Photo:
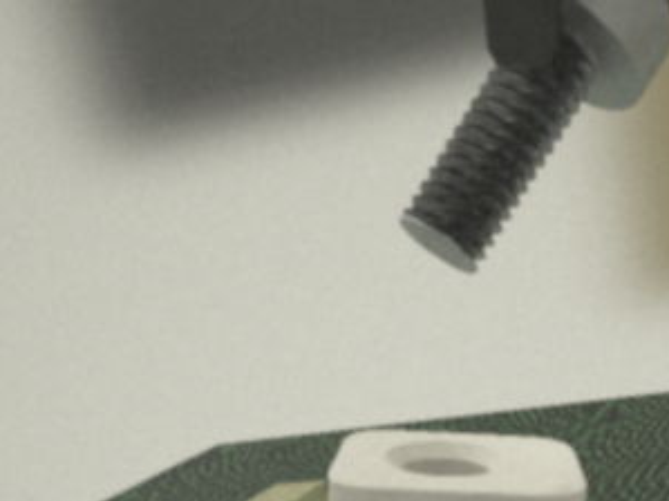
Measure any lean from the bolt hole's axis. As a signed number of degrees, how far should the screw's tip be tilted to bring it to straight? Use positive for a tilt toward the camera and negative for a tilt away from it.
-15°

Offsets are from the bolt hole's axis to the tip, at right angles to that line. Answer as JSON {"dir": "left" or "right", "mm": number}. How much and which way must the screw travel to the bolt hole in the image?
{"dir": "right", "mm": 2.2}

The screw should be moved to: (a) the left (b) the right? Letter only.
b

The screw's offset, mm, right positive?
-2.2 mm

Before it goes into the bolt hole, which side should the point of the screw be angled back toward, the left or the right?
It should be angled back toward the right.

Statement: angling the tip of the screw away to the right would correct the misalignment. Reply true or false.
true

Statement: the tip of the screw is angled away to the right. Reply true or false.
false
